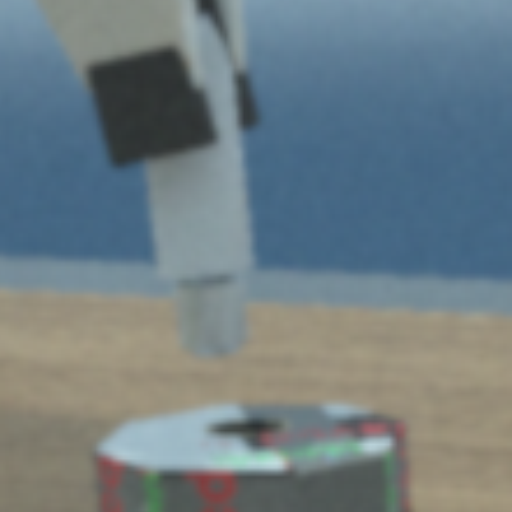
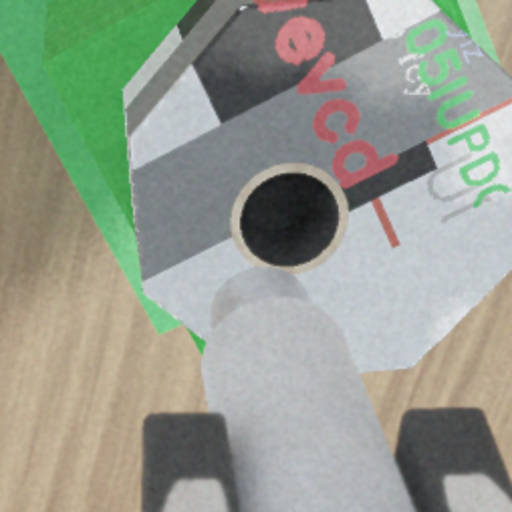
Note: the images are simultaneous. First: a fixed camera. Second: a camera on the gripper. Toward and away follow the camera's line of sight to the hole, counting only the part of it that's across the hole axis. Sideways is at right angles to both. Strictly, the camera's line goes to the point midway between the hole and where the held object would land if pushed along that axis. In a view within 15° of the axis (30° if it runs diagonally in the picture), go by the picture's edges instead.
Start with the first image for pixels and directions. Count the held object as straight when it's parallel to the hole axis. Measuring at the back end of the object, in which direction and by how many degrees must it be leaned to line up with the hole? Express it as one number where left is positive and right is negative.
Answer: -3°

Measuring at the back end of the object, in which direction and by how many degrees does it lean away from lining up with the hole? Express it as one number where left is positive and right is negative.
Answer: +3°

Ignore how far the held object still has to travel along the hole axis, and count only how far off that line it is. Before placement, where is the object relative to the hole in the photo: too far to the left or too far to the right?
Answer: It's too far to the left.

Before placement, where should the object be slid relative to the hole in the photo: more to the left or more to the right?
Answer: It should be slid more to the right.

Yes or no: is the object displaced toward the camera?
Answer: No

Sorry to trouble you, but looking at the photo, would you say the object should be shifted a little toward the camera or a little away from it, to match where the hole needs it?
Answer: toward

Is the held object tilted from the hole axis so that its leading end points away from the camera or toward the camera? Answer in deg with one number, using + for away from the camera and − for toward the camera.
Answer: -1

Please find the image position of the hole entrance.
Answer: [247, 427]

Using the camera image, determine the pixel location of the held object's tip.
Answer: [215, 352]

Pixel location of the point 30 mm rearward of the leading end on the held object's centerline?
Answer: [195, 175]

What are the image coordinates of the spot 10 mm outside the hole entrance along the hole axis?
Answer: [243, 369]

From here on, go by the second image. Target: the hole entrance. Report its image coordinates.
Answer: [289, 220]

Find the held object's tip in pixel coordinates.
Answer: [258, 306]

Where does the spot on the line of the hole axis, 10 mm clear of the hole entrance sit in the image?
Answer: [302, 248]

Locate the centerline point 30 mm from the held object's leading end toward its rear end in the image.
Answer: [297, 442]

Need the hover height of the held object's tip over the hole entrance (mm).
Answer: 11.9 mm

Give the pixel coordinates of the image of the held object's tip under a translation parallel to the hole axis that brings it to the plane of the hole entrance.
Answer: [246, 269]

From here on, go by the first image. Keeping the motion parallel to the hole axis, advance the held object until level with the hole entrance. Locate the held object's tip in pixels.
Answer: [219, 420]
